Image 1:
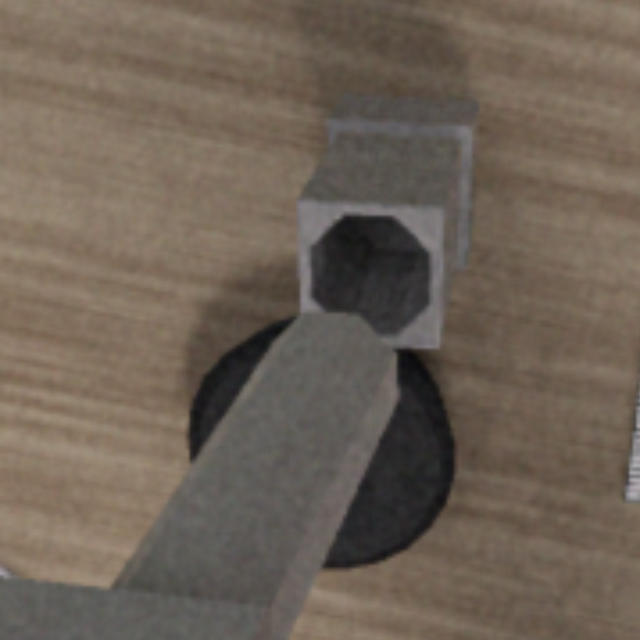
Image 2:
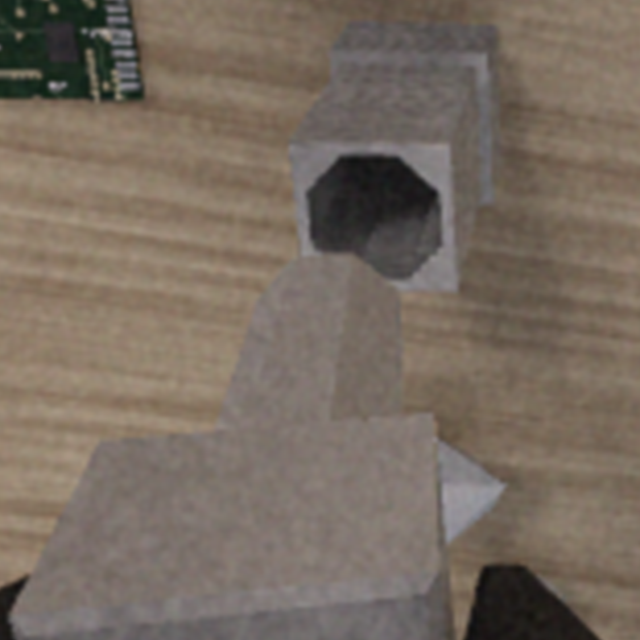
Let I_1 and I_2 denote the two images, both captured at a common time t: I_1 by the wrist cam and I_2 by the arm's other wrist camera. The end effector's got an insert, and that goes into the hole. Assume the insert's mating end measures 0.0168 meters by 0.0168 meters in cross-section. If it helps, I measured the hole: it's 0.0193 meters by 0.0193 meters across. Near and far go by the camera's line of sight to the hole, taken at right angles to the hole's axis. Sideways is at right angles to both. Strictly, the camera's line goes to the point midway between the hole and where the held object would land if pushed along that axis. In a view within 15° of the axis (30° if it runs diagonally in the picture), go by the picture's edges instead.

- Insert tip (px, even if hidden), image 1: (338, 367)
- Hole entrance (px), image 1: (370, 277)
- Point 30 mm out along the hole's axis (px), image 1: (344, 349)
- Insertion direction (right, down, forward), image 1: [0.06, -0.55, 0.83]
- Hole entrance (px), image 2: (374, 219)
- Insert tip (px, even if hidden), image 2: (332, 317)
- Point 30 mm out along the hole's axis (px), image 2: (340, 300)
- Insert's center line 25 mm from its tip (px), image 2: (320, 390)
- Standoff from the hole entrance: 36 mm
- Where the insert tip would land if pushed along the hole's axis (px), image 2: (374, 218)
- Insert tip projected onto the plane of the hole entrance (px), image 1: (370, 278)

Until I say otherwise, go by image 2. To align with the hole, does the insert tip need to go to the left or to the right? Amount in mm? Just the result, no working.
0 mm

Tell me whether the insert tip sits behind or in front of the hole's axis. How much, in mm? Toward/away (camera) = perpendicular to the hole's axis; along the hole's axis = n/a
0 mm

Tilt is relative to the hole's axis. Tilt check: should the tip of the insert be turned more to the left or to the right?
right

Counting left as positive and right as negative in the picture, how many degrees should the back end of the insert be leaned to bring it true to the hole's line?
4.1°

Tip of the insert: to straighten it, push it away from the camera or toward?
Toward

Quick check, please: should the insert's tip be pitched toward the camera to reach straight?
Yes
